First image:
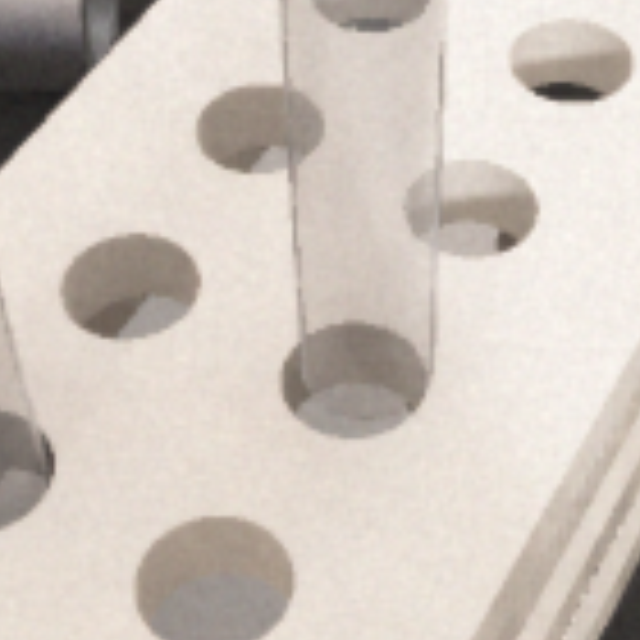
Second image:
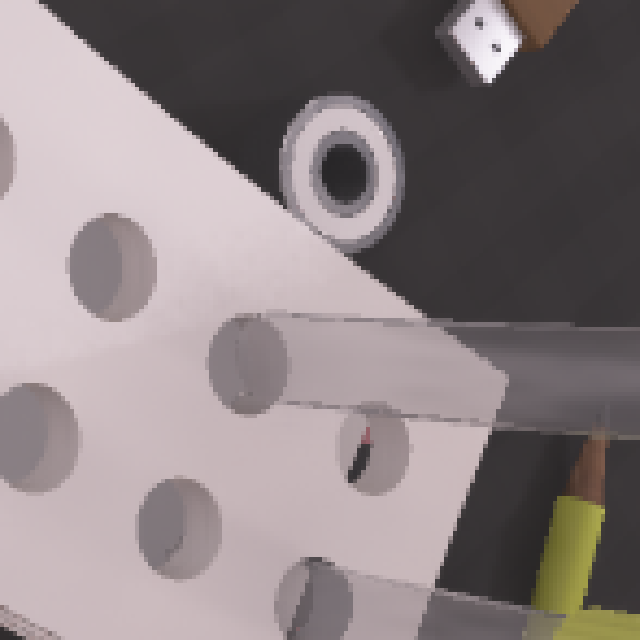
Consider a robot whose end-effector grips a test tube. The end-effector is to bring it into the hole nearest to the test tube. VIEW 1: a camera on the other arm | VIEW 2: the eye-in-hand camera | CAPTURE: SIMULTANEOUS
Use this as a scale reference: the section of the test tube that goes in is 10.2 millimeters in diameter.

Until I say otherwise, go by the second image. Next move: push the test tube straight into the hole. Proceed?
No. Shift the test tube 1.2 mm toward the bottom of the picture and 1.0 mm to the near side. Then slide it straight in.
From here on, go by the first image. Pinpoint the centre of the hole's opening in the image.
(353, 379)
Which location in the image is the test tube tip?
(367, 371)
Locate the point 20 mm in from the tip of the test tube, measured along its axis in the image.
(365, 189)
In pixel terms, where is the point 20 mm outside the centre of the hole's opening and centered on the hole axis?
(348, 201)
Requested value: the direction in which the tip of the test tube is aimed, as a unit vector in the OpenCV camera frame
[0.01, 0.63, 0.78]
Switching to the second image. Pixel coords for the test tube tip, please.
(268, 356)
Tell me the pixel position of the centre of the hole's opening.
(248, 365)
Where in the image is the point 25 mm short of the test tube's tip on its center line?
(404, 368)
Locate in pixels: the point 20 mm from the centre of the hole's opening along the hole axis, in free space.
(352, 376)
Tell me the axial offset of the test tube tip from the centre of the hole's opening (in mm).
2.5 mm
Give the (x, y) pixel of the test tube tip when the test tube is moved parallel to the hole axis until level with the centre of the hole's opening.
(256, 355)
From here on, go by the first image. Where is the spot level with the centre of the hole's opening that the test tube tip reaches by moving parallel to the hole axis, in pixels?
(367, 390)
